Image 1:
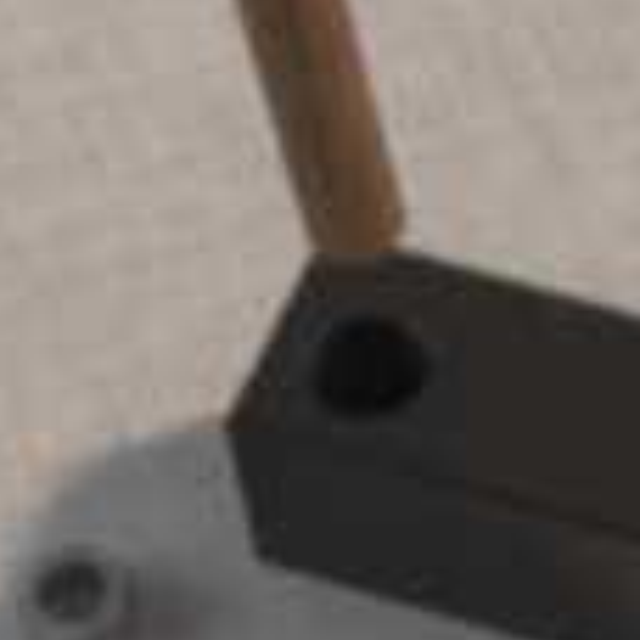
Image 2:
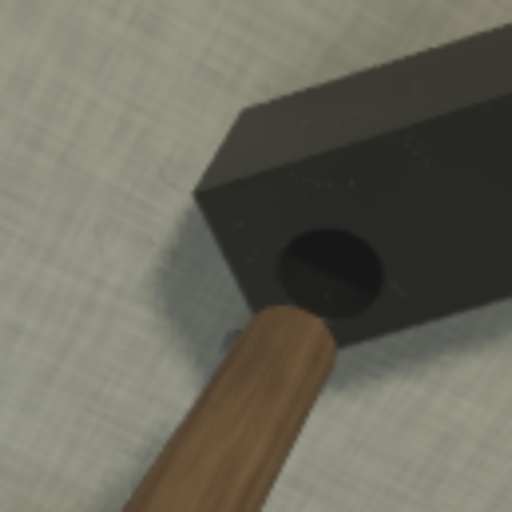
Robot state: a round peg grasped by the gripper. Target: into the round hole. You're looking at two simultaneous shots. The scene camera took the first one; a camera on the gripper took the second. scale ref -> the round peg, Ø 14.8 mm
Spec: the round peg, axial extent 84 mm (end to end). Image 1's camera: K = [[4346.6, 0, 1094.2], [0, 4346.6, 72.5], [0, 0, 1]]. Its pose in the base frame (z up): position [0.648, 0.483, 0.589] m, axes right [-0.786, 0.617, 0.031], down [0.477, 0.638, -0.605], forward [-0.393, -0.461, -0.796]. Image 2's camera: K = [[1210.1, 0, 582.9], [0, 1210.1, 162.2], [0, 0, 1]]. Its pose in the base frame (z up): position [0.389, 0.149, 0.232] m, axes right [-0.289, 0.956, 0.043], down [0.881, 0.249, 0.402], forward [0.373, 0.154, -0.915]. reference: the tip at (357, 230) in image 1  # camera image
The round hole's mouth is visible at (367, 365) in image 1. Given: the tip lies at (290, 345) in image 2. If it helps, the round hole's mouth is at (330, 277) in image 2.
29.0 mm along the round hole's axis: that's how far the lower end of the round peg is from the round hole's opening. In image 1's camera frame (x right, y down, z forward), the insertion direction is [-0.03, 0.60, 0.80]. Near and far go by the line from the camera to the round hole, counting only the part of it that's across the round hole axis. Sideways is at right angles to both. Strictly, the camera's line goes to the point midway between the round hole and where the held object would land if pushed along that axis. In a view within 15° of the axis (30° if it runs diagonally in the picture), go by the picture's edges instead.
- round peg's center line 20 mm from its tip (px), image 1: (331, 139)
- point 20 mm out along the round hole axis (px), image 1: (353, 289)
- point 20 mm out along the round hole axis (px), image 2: (312, 337)
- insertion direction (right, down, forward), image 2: [-0.04, -0.40, 0.91]
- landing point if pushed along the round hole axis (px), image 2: (320, 256)
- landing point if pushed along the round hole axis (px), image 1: (378, 341)
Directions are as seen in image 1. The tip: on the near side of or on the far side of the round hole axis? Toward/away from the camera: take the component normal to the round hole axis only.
far side
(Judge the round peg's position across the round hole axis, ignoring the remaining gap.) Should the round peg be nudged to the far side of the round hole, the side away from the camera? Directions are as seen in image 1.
No
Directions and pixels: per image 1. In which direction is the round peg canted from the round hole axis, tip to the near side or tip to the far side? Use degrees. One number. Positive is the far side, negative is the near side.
-6
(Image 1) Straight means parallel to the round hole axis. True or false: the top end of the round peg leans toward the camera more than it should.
False
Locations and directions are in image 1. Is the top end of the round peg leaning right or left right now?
Left
